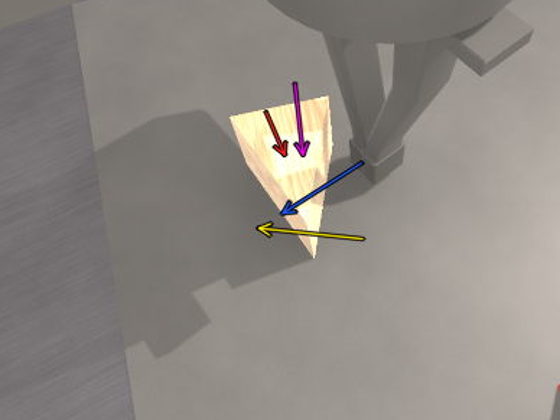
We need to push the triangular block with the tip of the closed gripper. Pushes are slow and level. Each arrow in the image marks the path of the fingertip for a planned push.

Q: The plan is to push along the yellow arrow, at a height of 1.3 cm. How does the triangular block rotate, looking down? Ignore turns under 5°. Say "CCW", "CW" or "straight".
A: CW
